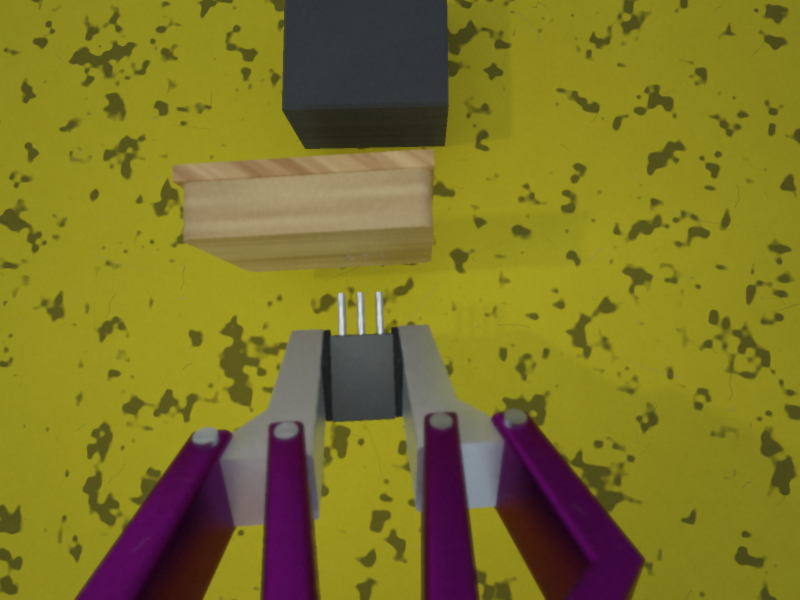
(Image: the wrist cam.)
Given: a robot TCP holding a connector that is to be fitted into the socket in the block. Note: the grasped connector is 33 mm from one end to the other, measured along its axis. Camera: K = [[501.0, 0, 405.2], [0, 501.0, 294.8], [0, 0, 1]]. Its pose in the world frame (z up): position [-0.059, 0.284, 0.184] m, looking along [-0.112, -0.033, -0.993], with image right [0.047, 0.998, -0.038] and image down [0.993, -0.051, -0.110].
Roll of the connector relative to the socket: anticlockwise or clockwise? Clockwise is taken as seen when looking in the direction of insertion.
clockwise
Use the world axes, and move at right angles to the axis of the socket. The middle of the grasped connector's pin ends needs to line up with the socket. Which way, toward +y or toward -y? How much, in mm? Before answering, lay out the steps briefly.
Move to the right ≈ 2.0 mm, along [0.00, 0.99, -0.12]
Move further from the camera ≈ 10.4 mm, along [0.00, -0.12, -0.99]
y: 2.0 × 0.99 + 10.4 × -0.12 = 0.7 mm
So: +y, 0.7 mm
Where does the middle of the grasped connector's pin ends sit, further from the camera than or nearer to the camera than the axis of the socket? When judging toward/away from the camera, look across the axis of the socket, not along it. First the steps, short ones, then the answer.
Tip at (360,293), socket at (366,256)
Gap along the axis ≈ 12.3 mm
Pushed straight in, it lands at (358,249)
Its miss has a component of 7.2 px nearer to the camera
Scale that way ≈ 0.69 px/mm
Offset = 7.2 / 0.69 = 10.4 mm
So: nearer
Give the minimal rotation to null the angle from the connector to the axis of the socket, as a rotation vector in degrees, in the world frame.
[0, -2, 1]
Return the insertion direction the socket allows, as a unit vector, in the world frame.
[-1.00, 0.00, 0.00]
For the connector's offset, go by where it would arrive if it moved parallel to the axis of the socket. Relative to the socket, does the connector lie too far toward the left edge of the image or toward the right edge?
It lies too far toward the left edge.
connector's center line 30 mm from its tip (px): (363,404)
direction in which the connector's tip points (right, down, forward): [-0.04, -1.00, 0.07]
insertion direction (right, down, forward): [-0.05, -0.99, 0.11]
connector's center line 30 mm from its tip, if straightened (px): (364,405)
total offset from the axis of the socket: 10.6 mm
